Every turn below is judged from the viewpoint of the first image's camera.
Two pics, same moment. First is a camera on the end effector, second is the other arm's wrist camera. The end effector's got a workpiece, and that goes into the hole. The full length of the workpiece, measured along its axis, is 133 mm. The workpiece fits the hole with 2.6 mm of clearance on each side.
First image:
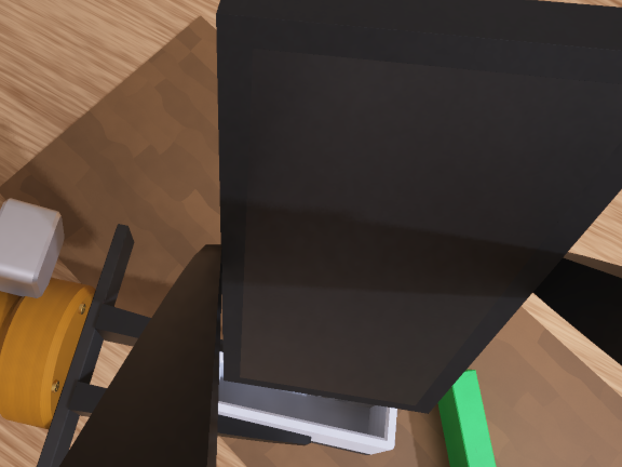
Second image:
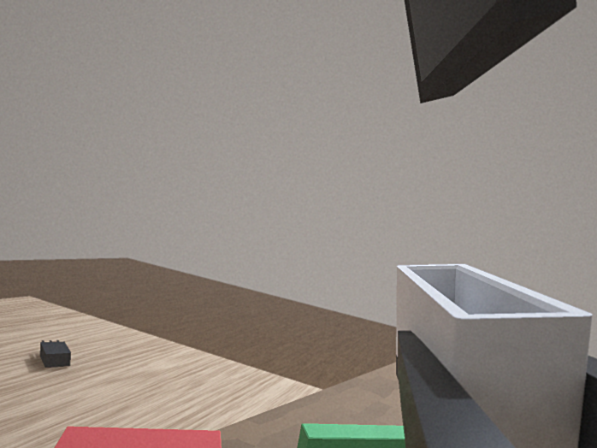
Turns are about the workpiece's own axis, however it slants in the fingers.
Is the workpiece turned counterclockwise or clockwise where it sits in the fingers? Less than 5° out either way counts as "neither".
Clockwise
